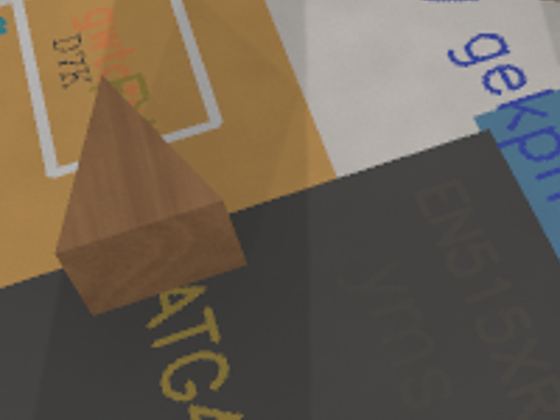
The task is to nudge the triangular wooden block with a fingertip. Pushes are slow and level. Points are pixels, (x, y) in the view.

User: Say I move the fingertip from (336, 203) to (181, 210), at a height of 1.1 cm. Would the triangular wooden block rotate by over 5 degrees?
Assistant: Yes.
